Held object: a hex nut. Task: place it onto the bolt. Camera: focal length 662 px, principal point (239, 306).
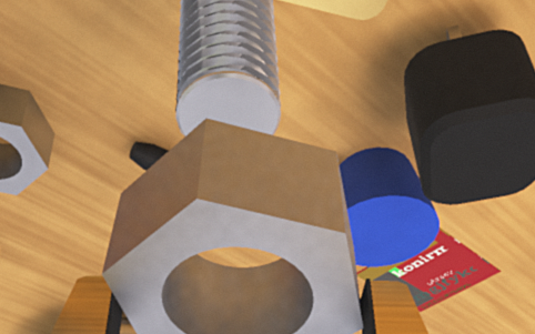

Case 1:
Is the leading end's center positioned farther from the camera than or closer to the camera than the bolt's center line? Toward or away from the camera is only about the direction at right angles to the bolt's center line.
closer
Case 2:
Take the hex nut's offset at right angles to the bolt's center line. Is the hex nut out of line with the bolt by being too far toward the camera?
Yes
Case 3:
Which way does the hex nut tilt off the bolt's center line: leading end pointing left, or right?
right
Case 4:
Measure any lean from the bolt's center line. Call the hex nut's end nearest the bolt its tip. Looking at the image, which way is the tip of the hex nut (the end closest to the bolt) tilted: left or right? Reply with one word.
right
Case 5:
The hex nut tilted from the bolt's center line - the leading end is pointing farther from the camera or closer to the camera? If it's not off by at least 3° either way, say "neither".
farther
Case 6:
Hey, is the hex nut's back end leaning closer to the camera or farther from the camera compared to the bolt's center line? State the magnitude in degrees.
8° closer
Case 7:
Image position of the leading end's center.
(241, 219)
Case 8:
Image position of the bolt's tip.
(228, 118)
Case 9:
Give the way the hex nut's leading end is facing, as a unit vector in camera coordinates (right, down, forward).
[0.03, -0.75, 0.66]
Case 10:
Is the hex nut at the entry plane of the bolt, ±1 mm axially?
no
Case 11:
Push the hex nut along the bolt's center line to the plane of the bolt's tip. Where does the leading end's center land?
(238, 96)
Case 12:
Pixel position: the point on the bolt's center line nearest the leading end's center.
(229, 240)
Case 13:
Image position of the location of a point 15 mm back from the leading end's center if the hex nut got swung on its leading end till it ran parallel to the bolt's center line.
(242, 286)
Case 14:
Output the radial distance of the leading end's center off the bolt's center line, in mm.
6
